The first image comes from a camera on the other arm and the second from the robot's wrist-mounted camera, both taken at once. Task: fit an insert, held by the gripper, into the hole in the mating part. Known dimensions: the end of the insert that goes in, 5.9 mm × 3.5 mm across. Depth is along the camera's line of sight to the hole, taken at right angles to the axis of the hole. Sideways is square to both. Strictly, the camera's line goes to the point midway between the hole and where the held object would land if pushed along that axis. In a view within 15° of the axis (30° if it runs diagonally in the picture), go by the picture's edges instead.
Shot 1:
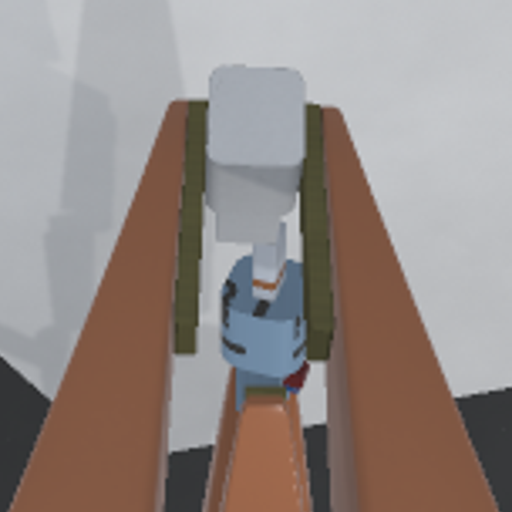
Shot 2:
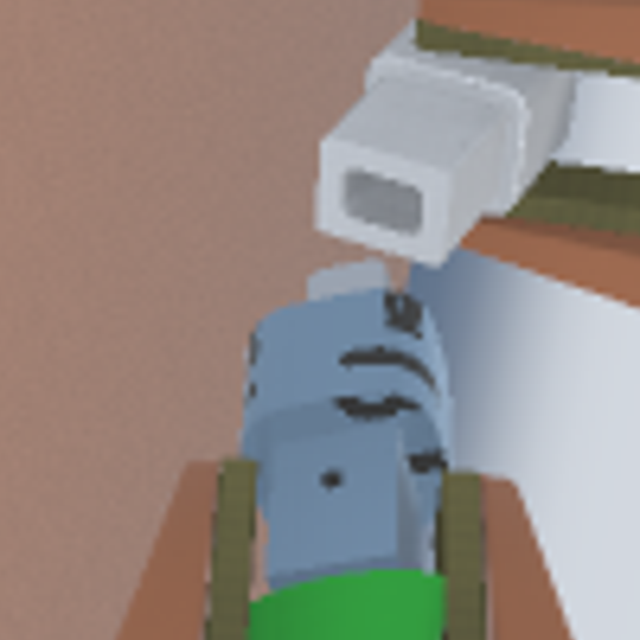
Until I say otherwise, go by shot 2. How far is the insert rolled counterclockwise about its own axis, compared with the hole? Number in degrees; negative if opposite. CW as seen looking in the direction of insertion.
+18
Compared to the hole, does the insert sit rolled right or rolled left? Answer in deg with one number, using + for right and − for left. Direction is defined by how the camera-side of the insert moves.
-18
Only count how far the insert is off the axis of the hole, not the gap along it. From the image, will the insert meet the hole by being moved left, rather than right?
Yes
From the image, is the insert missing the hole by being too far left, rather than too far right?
No
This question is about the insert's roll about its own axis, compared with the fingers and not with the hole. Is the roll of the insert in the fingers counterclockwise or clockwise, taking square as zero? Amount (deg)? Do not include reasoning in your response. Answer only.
18° counterclockwise
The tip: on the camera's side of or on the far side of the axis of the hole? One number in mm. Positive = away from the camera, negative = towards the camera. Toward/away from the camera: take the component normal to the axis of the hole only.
+2.8
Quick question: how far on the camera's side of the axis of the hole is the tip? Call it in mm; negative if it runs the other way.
-2.8
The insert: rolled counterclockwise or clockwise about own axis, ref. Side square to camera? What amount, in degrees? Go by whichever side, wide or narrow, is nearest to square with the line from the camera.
15° counterclockwise
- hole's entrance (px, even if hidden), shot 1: [246, 208]
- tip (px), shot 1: [270, 232]
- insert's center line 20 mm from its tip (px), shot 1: [267, 334]
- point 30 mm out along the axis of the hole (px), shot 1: [238, 293]
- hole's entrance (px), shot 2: [381, 202]
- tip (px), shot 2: [350, 282]
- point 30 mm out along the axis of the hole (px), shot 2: [193, 411]
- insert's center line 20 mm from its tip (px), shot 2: [347, 458]
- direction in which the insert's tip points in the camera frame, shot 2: [0.05, -0.70, 0.72]
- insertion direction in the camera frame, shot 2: [0.45, -0.58, 0.67]
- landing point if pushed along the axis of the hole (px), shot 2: [384, 244]
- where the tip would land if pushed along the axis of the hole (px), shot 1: [273, 212]
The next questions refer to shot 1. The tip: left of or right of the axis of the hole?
right
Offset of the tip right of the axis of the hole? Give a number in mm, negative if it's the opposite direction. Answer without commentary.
+3.6
